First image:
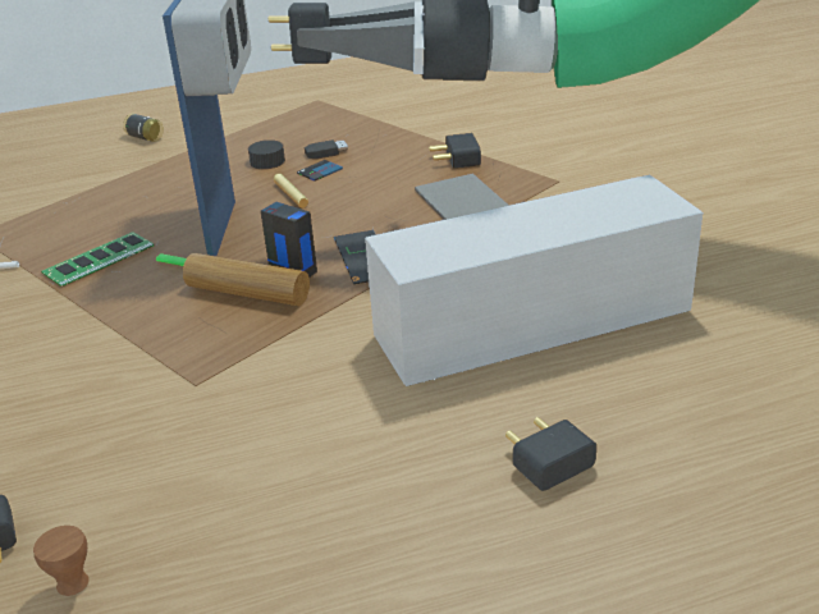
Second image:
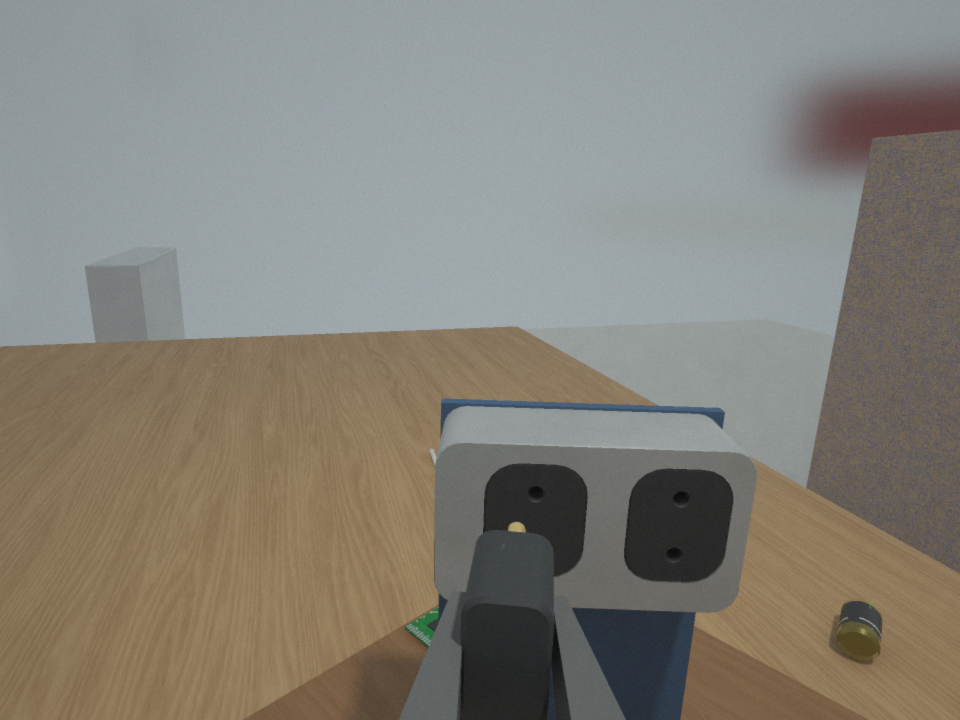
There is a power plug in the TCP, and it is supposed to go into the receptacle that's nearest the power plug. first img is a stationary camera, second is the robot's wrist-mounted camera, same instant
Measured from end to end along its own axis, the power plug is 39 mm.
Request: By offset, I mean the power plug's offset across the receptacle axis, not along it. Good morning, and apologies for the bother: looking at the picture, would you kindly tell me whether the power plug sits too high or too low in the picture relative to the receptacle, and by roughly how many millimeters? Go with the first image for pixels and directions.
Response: Too high, by 2.1 mm
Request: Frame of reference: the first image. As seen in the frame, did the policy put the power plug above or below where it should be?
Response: Above
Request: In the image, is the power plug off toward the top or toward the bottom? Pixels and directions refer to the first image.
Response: Top
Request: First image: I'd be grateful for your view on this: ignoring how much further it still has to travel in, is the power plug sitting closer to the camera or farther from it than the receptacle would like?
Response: closer
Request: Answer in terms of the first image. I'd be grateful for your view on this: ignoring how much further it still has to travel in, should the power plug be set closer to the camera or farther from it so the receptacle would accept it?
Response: farther
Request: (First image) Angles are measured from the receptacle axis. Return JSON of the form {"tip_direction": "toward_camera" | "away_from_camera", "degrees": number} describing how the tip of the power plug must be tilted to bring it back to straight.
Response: {"tip_direction": "toward_camera", "degrees": 5}
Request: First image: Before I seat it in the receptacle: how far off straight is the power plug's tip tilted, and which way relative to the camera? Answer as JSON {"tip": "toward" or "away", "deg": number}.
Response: {"tip": "away", "deg": 5}
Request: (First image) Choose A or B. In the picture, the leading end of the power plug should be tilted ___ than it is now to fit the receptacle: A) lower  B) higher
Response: A
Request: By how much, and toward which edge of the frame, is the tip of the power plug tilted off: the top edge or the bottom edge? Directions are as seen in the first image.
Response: 3° toward the top edge
